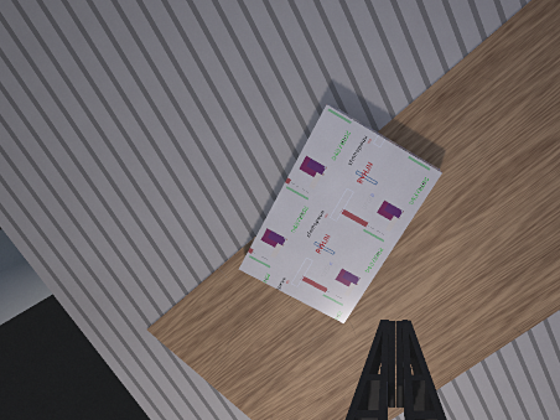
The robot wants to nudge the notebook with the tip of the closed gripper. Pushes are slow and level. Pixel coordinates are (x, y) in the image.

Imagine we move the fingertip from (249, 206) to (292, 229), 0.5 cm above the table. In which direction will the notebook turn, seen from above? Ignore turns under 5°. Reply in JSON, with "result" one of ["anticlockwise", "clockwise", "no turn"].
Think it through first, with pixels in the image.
In the image, it goes mostly right.
The center of mass is at (337, 220).
The push's line passes below the center of mass.
Pushing right, below the center of mass, turns it counterclockwise.
Answer: {"result": "anticlockwise"}
